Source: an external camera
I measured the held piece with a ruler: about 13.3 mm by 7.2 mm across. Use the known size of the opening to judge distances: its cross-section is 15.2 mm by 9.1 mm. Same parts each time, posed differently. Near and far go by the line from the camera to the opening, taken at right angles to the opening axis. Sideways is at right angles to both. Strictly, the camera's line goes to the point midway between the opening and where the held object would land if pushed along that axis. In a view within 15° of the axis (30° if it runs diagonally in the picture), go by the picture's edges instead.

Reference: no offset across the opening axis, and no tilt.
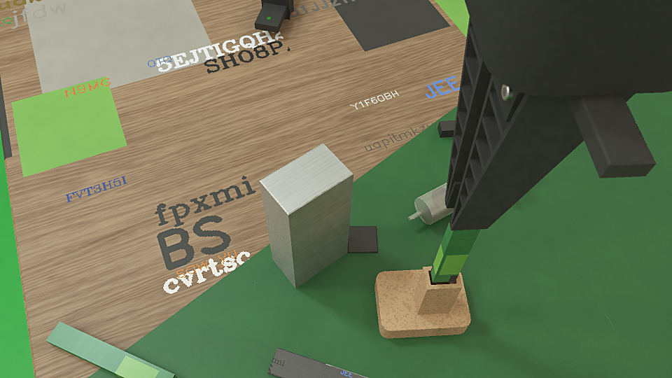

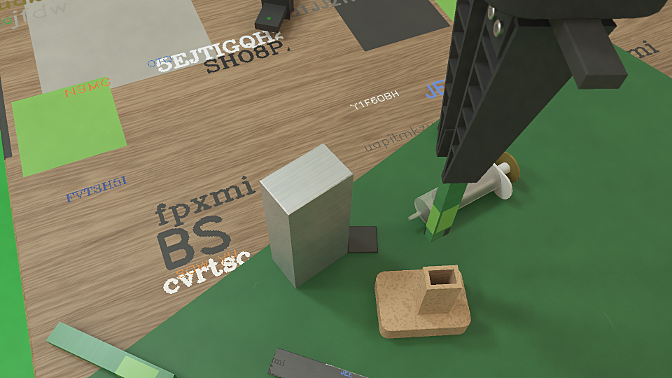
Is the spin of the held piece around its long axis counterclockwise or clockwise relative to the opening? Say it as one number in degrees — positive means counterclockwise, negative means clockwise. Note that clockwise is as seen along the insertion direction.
25
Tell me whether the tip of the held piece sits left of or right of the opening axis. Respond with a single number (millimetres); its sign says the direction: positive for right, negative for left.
-12.6
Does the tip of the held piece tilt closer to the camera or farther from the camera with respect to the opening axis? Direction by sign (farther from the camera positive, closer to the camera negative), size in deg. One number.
0
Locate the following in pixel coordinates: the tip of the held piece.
x=435, y=233
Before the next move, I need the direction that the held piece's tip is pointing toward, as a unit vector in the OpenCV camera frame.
[-0.02, 0.56, 0.83]
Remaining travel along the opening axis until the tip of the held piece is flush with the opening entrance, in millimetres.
1.8 mm

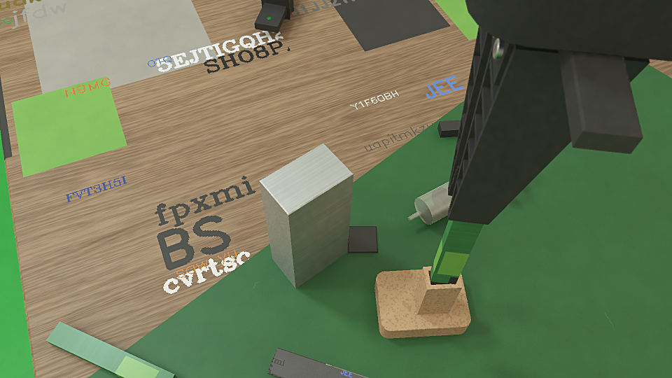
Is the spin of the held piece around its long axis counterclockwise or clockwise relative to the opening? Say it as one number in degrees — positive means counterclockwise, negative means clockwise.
-11
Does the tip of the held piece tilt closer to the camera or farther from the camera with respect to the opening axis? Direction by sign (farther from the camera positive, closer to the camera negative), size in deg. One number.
-1
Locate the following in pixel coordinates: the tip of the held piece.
x=443, y=276
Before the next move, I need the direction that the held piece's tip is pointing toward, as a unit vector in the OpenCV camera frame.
[-0.02, 0.58, 0.82]
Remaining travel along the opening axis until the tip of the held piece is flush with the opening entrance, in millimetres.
22.1 mm
